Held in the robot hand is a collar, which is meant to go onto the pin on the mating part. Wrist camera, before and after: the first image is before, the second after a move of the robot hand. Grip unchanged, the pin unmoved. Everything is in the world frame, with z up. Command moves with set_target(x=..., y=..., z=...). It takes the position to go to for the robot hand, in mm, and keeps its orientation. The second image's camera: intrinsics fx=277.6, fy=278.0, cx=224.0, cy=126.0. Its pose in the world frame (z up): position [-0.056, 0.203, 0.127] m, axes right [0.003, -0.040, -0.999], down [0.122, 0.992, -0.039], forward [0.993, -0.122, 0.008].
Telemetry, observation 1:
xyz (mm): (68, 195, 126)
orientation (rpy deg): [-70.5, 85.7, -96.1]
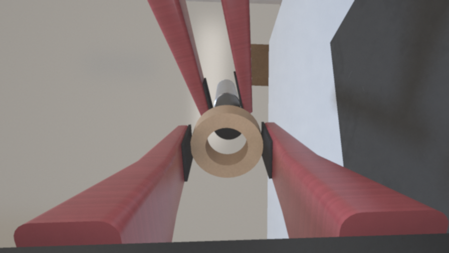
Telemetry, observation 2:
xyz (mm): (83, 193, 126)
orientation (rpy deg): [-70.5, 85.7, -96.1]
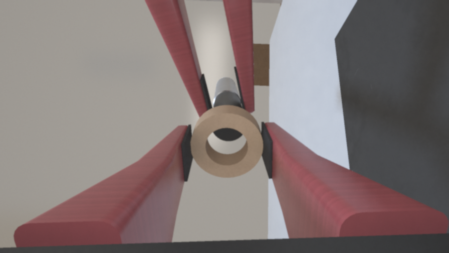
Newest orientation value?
[-70.5, 85.7, -96.1]

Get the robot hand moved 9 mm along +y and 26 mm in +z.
set_target(x=83, y=202, z=152)

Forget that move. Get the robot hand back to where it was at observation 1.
set_target(x=68, y=195, z=126)

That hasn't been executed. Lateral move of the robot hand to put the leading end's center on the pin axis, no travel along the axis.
set_target(x=81, y=188, z=125)
